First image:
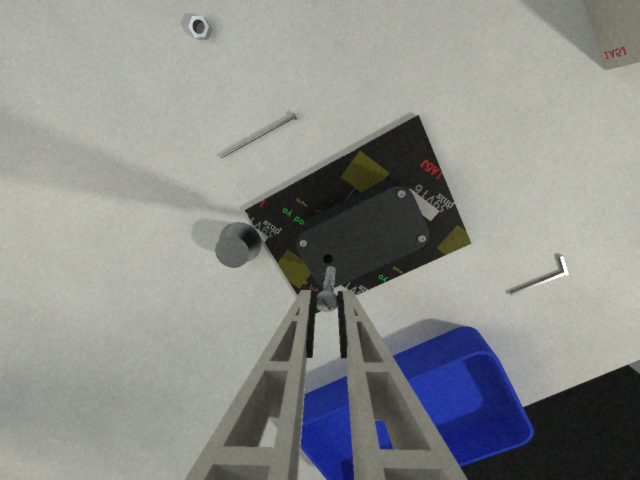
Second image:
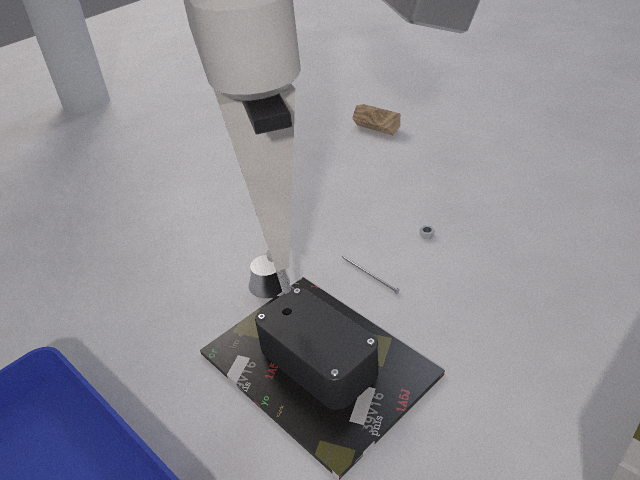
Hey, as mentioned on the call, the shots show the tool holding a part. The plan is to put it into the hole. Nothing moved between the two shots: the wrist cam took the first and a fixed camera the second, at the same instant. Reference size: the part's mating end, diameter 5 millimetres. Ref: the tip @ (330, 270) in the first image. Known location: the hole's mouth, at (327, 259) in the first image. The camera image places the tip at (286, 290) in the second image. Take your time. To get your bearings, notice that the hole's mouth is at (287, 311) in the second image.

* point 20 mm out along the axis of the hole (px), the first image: (327, 274)
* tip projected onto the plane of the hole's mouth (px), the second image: (290, 313)
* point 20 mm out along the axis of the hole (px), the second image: (283, 286)
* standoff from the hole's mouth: 18.3 mm
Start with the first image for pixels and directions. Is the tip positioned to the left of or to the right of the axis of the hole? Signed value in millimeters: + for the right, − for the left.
1.8
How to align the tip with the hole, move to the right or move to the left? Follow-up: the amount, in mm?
left, 1.8 mm
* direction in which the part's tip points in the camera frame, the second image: [0.19, 0.78, 0.60]
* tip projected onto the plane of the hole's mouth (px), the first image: (331, 256)
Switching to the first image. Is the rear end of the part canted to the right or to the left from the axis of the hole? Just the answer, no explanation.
left
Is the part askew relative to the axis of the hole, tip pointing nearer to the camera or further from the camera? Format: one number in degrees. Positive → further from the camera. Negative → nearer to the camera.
-6.3
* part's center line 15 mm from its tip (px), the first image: (328, 286)
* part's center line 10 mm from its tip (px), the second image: (282, 277)
